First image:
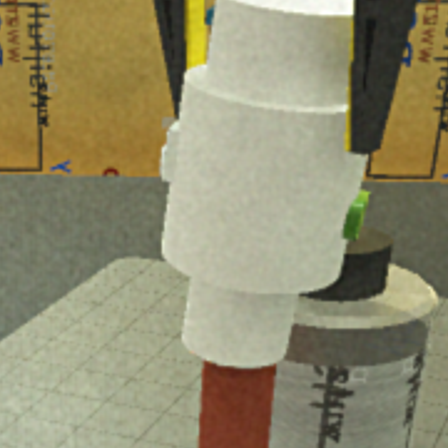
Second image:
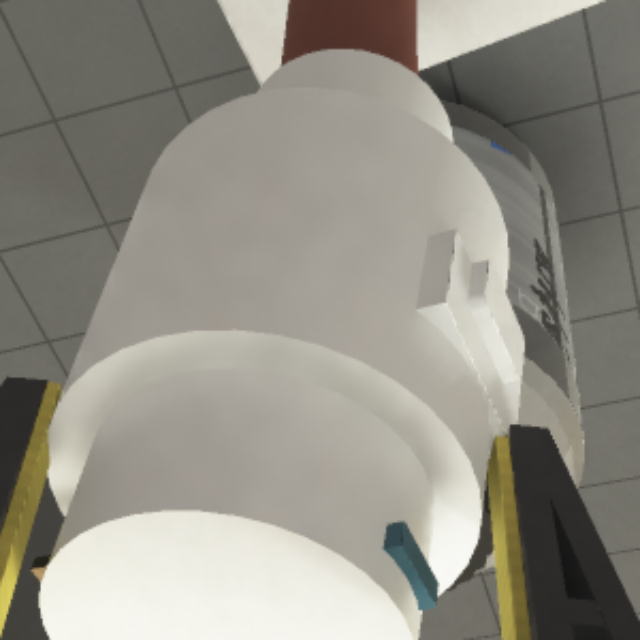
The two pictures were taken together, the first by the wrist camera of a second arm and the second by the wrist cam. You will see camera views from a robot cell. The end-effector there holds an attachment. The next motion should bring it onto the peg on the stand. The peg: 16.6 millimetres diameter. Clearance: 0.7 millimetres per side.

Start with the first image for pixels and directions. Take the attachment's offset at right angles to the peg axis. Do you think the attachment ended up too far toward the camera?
Yes
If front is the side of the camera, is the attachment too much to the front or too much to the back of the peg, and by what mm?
Too much to the front, 1 mm.
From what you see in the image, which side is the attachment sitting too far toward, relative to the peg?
The left
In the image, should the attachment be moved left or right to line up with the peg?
Right
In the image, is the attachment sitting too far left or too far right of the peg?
Left
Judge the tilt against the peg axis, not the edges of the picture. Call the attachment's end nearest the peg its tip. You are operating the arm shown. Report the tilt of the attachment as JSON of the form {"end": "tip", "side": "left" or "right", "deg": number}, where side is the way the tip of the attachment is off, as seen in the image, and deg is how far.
{"end": "tip", "side": "left", "deg": 6}
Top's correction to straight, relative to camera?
2° away from the camera.
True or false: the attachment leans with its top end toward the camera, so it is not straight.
True
